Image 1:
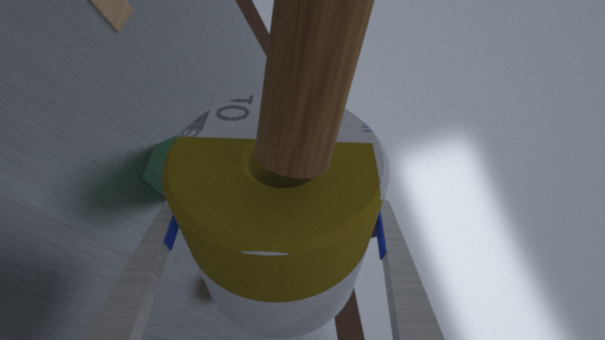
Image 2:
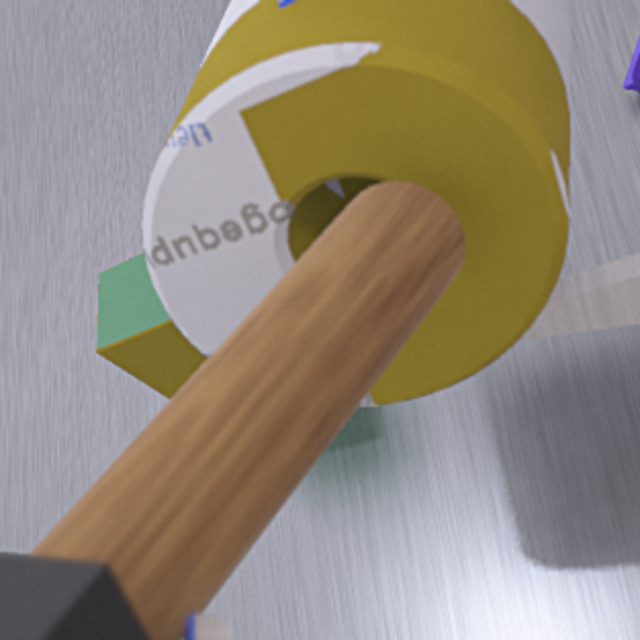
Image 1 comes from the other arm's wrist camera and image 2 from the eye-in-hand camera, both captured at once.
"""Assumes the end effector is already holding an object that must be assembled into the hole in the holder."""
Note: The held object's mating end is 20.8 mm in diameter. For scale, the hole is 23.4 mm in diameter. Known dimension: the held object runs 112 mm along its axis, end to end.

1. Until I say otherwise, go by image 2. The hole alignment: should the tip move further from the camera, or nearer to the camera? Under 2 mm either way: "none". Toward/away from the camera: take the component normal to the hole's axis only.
further

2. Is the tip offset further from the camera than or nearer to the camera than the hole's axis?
nearer

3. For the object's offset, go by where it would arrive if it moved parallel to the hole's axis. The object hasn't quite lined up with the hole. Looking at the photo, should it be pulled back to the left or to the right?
It should be pulled back to the left.

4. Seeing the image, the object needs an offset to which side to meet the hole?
The left

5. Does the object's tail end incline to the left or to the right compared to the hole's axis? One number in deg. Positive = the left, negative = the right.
18

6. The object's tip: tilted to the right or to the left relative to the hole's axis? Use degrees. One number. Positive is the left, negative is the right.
-18

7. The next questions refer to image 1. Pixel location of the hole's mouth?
[283, 157]

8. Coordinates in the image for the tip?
[292, 157]

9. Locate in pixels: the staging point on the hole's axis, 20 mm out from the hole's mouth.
[282, 104]

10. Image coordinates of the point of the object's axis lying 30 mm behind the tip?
[315, 42]

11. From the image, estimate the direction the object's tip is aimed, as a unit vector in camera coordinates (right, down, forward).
[-0.18, 0.84, 0.51]

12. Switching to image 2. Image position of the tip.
[401, 242]

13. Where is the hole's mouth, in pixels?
[351, 243]

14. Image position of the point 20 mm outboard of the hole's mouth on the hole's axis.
[335, 312]

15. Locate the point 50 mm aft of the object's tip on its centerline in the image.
[251, 422]

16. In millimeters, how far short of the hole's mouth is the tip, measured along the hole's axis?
10.4 mm

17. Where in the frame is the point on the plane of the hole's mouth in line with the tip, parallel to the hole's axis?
[407, 206]

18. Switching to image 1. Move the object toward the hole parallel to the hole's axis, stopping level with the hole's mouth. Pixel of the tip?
[292, 182]

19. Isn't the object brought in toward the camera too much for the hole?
Yes

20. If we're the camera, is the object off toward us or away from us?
toward us

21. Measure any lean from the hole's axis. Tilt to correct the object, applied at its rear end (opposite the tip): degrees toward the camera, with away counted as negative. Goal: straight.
15°

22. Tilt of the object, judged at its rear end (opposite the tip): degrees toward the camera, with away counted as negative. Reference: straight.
-15°

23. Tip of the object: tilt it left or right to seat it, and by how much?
Right by 10°

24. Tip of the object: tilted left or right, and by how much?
Left by 10°
